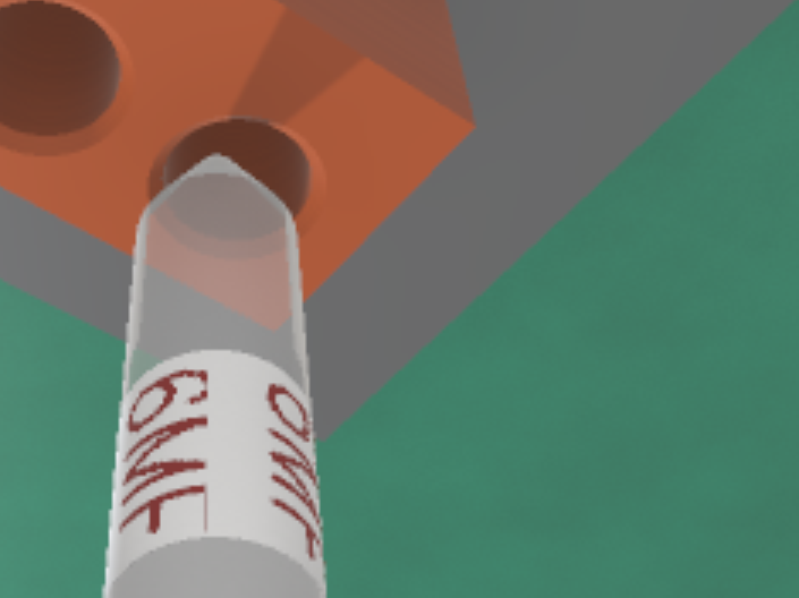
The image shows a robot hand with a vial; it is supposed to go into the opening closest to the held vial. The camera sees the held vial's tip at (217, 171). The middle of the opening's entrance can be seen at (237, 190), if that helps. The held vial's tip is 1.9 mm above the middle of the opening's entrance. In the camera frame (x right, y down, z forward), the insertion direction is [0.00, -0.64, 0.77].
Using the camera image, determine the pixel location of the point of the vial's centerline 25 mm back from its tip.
(216, 271)
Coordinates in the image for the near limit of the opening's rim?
(236, 127)
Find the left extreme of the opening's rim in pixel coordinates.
(161, 191)
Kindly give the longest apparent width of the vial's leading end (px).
37
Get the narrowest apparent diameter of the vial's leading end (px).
32
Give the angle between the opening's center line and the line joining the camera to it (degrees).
37
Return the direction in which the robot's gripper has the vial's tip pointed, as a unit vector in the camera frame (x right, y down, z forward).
[0.00, -0.55, 0.84]
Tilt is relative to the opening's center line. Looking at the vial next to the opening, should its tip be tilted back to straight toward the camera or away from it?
Its tip should be tilted back toward the camera.
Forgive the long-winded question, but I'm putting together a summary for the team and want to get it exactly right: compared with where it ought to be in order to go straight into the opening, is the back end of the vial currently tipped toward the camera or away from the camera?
Toward
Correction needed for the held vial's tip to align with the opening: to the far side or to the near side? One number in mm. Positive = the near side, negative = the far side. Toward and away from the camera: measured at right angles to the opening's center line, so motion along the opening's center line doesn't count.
-4.6
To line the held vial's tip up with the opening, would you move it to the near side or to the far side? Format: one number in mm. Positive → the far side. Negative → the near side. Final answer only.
4.6
